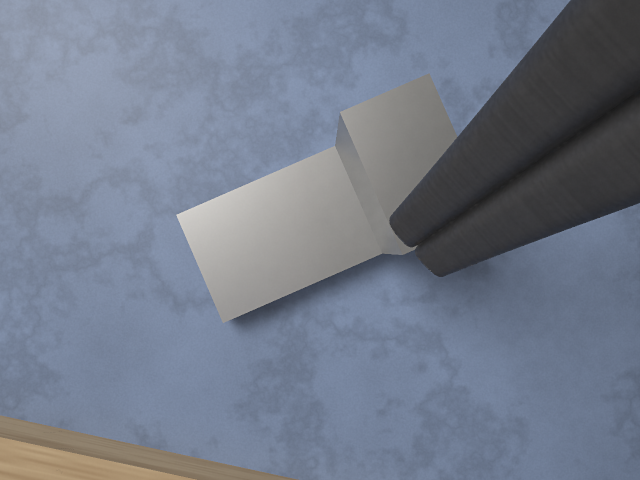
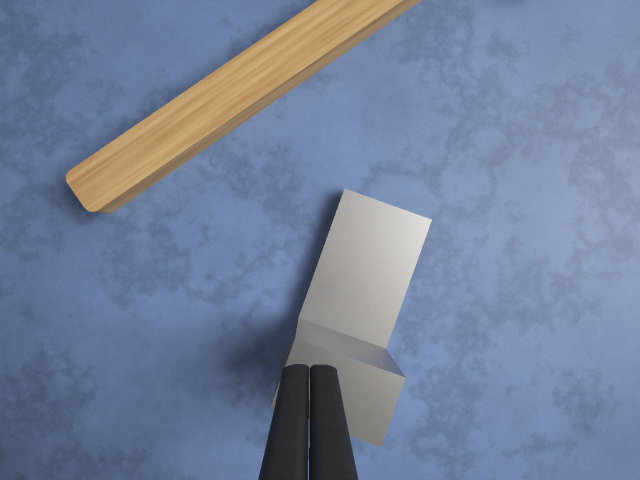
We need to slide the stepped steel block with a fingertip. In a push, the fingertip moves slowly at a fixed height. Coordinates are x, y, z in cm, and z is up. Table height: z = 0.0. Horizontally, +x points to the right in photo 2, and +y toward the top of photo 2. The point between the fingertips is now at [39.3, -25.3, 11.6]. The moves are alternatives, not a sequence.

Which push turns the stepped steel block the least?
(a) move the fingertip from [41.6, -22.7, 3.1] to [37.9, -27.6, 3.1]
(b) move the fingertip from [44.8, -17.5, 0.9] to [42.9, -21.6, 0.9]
(b)
